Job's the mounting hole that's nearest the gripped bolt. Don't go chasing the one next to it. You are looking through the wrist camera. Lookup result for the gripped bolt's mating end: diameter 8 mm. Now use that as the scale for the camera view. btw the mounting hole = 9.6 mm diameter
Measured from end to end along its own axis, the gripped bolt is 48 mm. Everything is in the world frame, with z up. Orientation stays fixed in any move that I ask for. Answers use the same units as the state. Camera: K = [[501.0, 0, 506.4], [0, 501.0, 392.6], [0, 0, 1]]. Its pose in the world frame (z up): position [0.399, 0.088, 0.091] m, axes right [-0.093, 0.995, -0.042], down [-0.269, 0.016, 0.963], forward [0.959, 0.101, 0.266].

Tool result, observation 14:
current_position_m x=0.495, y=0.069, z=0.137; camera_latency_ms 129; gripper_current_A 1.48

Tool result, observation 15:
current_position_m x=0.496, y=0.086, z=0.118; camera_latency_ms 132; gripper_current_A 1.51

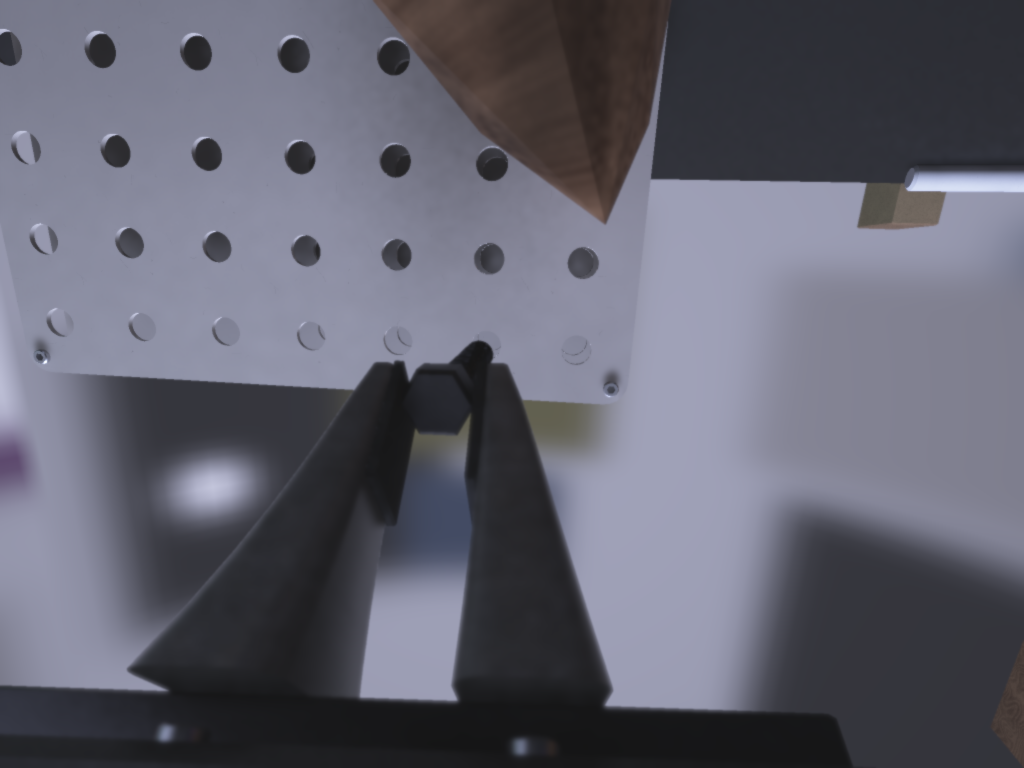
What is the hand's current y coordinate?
0.086 m
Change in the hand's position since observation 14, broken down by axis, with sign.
x=0.001, y=0.017, z=-0.019
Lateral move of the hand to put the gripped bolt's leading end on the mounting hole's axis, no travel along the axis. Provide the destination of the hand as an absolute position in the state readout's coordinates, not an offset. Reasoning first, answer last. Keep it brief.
Now at x=0.496, y=0.086, z=0.118
Move by x=0.000, y=-0.001, z=0.002
x: 0.496 + 0.000 = 0.496
y: 0.086 - 0.001 = 0.085
z: 0.118 + 0.002 = 0.120
Final answer: x=0.496, y=0.085, z=0.120
